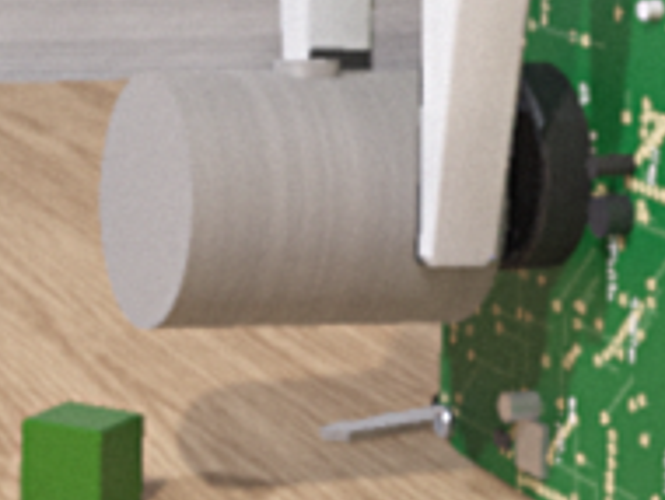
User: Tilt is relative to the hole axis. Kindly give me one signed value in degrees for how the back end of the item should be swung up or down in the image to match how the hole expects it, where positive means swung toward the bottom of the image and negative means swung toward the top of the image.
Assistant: +2°
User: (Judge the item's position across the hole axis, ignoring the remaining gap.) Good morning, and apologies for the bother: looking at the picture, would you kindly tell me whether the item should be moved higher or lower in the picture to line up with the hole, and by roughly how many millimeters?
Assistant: Higher, by 5.3 mm
